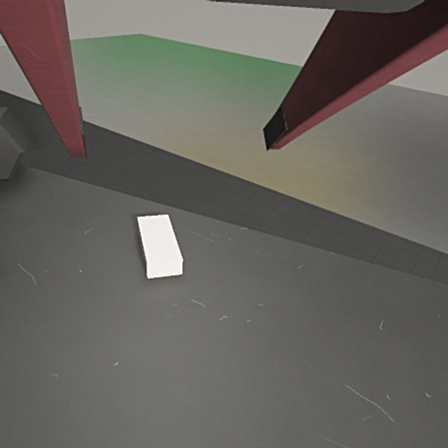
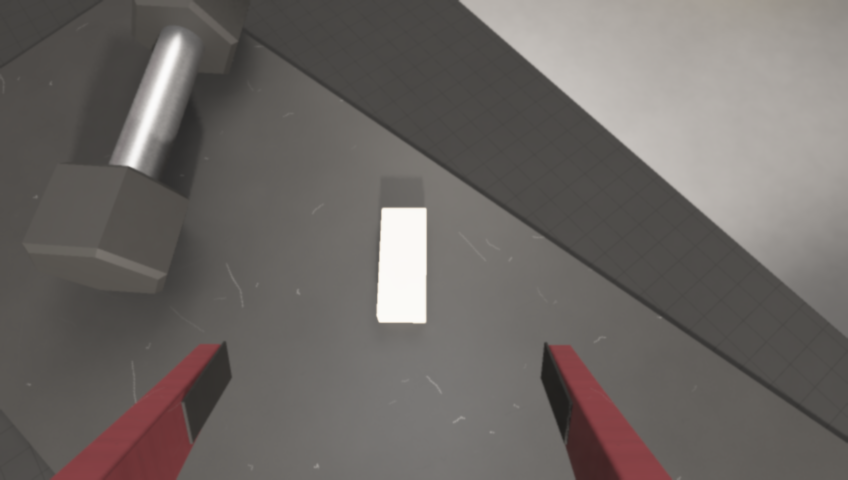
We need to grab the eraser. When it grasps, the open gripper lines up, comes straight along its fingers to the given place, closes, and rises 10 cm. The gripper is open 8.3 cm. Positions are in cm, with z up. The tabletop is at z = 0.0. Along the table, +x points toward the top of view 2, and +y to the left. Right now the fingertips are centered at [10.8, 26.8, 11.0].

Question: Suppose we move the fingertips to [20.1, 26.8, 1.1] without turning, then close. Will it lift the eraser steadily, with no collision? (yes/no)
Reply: yes

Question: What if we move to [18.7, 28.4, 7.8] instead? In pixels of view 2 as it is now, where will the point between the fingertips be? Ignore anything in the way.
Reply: [358, 171]

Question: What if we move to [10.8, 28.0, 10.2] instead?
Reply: [345, 364]

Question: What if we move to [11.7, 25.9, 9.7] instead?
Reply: [421, 338]

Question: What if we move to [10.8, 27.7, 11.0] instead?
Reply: [351, 359]
